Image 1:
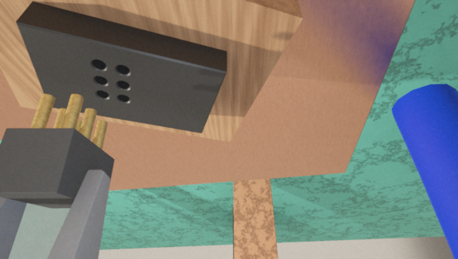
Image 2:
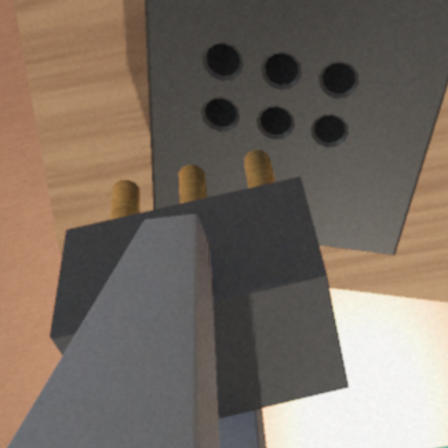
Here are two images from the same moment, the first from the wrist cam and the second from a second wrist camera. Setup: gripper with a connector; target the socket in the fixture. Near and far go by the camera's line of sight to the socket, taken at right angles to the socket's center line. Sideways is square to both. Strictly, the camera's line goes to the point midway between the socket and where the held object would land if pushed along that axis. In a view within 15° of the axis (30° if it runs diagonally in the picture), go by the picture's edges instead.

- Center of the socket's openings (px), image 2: [278, 97]
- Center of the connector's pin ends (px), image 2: [201, 203]
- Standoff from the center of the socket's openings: 30.8 mm
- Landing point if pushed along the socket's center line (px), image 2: [220, 117]
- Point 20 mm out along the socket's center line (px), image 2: [272, 149]
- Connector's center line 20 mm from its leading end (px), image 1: [67, 151]
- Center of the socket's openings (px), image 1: [112, 83]
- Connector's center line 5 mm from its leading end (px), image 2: [202, 218]
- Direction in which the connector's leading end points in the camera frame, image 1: [0.00, -0.91, 0.41]
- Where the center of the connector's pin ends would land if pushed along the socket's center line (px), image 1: [97, 65]
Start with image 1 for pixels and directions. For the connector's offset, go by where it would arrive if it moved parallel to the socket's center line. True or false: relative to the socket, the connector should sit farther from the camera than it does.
True
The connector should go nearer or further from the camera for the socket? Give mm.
Further, 9.4 mm.
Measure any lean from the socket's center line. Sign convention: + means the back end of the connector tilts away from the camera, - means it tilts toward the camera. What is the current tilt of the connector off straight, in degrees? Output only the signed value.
+9
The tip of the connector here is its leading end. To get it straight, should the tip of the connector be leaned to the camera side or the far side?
Lean it 9° to the far side.
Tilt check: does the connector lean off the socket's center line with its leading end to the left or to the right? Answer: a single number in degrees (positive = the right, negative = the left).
-6
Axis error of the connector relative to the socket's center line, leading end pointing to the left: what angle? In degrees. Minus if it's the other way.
6
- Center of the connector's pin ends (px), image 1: [78, 110]
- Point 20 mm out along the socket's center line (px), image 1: [102, 110]
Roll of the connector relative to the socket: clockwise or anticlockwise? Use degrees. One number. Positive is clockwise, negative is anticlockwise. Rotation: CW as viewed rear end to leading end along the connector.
-17
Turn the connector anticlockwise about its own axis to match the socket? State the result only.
No
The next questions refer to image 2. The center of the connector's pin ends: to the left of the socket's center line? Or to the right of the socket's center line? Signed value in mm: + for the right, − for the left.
-11.3
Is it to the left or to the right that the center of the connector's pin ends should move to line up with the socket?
Right
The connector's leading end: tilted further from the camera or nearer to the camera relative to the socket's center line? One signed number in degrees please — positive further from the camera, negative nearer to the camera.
4
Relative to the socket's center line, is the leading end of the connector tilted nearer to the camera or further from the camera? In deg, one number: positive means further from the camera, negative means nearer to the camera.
4
